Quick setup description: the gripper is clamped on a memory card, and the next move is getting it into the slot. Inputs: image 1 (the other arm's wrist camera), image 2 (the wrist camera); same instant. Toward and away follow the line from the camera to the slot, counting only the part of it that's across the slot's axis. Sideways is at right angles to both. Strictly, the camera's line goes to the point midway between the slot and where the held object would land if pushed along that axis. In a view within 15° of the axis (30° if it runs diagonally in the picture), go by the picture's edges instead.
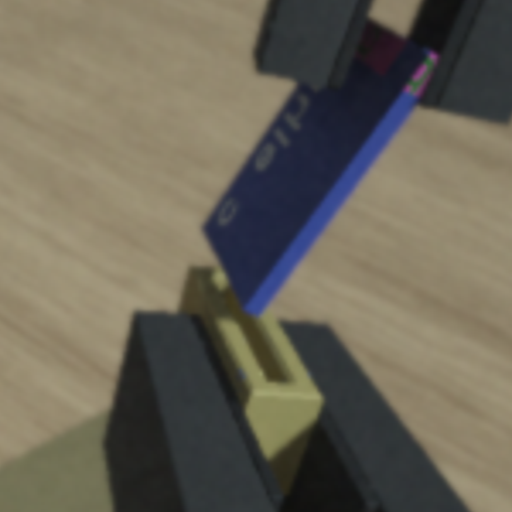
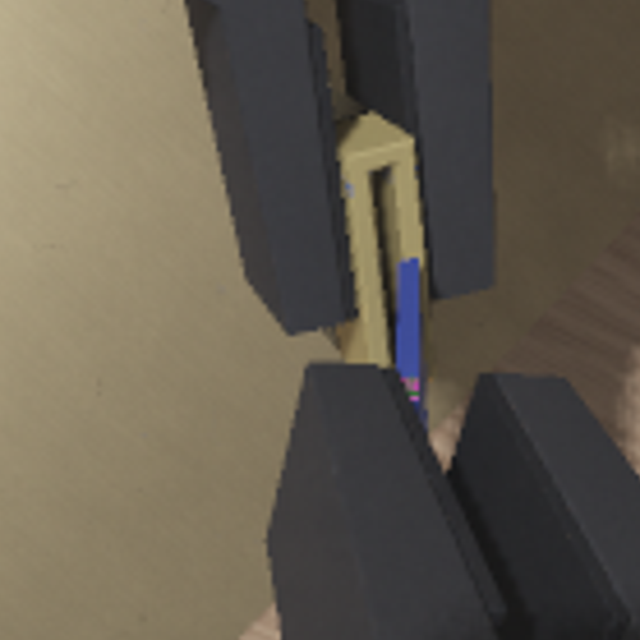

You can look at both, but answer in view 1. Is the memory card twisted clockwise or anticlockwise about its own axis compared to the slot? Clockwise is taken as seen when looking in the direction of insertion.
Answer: clockwise
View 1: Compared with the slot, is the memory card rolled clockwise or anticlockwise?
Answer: clockwise
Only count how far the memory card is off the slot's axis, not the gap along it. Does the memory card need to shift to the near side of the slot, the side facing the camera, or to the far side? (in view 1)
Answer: near
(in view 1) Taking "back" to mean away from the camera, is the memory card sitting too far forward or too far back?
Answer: too far back
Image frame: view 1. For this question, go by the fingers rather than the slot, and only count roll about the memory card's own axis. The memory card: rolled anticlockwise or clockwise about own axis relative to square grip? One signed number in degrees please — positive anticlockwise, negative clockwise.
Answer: 15
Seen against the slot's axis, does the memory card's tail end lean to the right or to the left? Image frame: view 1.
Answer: right
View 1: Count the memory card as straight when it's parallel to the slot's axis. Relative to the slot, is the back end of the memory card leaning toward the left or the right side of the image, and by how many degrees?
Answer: Toward the right side, 18 degrees
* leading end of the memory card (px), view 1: [226, 269]
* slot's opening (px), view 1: [249, 323]
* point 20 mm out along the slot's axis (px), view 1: [298, 164]
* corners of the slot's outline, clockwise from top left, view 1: [213, 274], [232, 275], [292, 381], [269, 380]
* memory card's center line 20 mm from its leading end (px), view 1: [325, 128]
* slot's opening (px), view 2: [394, 273]
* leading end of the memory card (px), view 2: [414, 354]
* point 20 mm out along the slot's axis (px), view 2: [462, 337]
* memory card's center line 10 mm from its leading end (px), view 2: [414, 396]
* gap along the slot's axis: 2.0 mm
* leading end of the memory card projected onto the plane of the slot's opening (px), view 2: [408, 348]
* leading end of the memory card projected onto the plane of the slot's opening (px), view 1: [222, 283]
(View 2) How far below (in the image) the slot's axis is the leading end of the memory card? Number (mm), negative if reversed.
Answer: 9.1
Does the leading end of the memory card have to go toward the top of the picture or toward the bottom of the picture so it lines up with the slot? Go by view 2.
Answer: up
